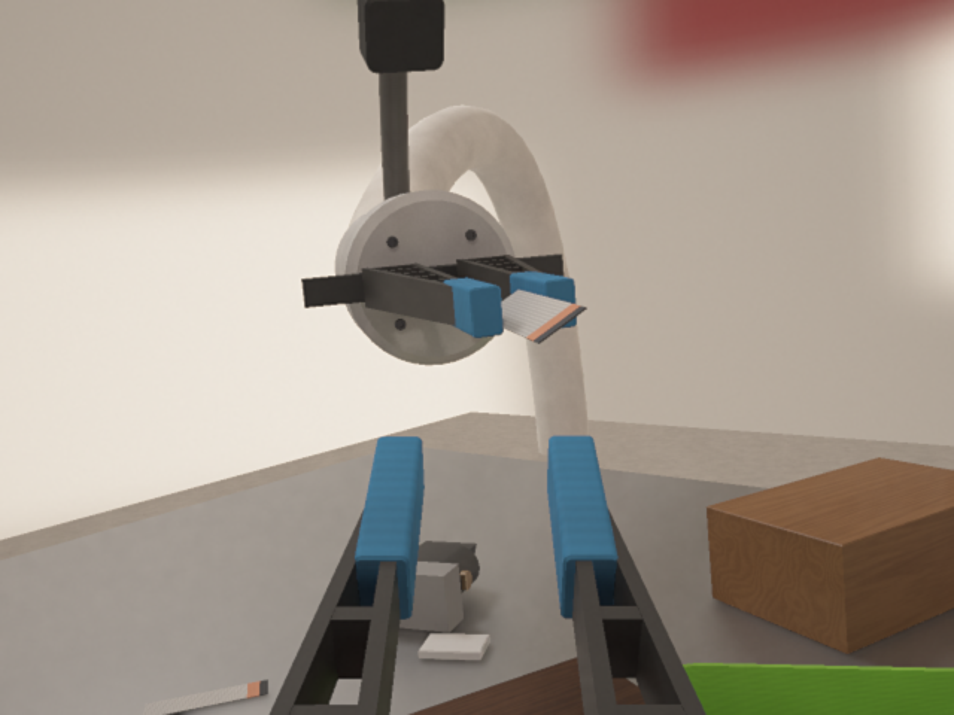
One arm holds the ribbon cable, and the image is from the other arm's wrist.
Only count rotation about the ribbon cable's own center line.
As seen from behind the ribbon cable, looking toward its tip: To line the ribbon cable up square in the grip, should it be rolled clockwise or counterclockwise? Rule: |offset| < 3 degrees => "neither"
counterclockwise
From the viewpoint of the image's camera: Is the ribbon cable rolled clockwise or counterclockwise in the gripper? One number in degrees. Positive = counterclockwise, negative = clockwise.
30
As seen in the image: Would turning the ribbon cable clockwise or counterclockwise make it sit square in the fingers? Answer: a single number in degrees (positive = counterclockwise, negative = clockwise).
-30
